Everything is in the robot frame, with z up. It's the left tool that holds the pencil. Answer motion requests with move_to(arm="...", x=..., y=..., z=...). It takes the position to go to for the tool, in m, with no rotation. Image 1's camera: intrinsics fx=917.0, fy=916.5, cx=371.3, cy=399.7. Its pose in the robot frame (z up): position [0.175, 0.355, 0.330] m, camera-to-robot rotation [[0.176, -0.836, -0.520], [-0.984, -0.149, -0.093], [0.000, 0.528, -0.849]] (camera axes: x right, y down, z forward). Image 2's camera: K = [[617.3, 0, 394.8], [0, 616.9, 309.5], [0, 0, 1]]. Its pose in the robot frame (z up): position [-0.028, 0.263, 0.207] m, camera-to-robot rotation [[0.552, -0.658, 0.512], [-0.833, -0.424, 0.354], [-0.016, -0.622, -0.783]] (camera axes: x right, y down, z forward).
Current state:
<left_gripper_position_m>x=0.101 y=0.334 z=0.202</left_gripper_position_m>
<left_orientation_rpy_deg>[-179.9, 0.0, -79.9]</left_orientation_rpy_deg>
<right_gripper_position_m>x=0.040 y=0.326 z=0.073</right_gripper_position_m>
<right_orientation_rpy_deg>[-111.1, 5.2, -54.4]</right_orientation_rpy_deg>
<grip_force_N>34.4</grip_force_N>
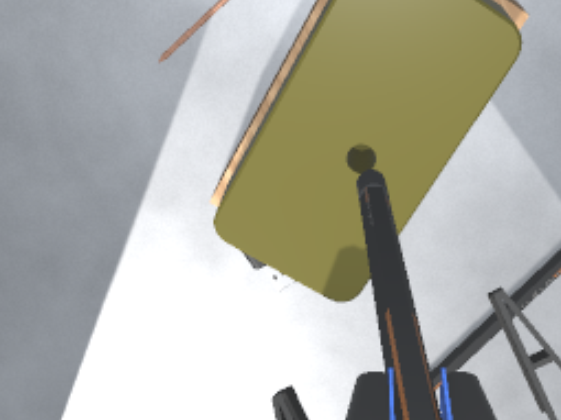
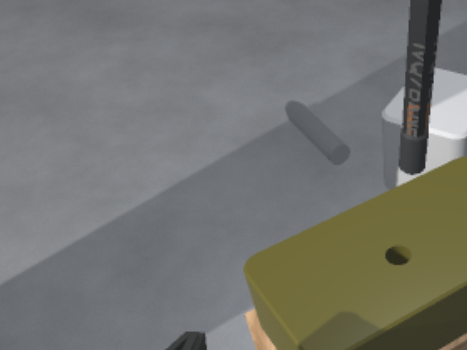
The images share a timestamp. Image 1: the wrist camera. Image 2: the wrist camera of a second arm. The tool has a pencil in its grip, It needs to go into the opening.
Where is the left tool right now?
x=0.101 y=0.334 z=0.202
